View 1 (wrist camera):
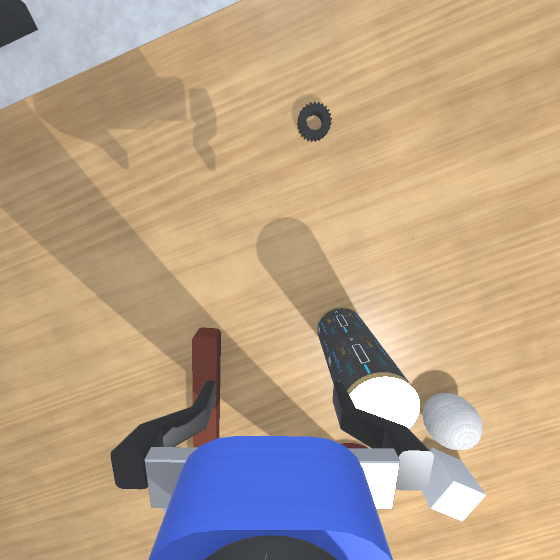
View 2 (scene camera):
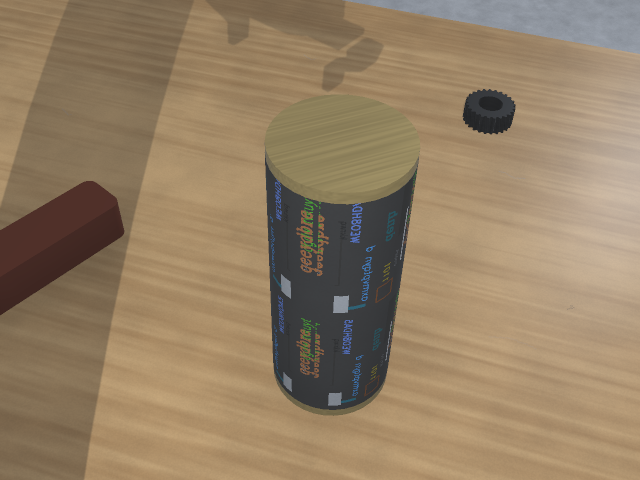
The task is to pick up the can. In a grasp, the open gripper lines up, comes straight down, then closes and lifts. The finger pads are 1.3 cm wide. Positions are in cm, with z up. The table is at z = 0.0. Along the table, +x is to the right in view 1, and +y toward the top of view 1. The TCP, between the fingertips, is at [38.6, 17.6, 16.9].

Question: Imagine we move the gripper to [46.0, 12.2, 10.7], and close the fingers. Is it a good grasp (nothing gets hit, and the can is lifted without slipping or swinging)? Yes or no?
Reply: Yes

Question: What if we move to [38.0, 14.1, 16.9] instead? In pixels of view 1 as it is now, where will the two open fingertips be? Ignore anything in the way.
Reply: [207, 445] and [318, 446]

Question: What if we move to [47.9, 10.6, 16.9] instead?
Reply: [378, 492] and [481, 492]

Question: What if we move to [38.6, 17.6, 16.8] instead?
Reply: [216, 388] and [332, 390]

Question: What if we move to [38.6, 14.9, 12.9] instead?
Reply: [230, 387] and [319, 388]
